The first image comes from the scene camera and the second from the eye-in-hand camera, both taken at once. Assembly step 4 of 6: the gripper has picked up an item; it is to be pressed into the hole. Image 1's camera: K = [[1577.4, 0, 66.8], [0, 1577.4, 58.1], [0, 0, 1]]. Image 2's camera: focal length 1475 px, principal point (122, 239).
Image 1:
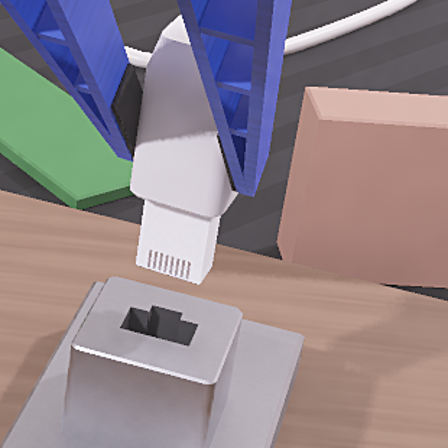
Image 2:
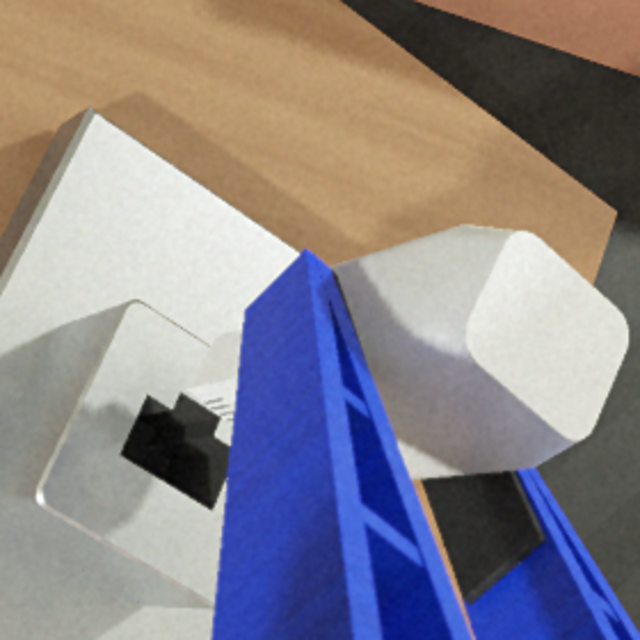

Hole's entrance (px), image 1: (159, 326)
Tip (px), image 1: (173, 266)
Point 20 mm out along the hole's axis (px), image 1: (174, 225)
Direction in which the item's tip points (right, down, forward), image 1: [-0.10, 0.90, 0.41]
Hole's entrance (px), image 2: (180, 452)
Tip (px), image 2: (243, 396)
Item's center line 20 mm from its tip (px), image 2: (361, 372)
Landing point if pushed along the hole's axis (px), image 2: (200, 405)
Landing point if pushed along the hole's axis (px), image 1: (167, 309)
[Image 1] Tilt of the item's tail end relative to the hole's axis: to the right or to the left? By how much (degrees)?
0 degrees
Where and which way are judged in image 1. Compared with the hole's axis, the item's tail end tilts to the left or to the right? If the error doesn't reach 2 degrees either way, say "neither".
neither
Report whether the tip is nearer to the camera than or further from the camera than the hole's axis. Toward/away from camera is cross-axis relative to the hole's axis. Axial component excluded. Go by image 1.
Further
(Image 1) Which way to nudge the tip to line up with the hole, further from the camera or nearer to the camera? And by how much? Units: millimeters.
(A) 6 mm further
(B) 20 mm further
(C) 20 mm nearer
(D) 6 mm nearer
D
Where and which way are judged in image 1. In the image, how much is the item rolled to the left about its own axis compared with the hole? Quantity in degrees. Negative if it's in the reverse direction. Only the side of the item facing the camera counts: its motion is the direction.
6
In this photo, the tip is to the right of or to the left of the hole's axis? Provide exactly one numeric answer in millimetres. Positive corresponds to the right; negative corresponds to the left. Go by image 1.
1
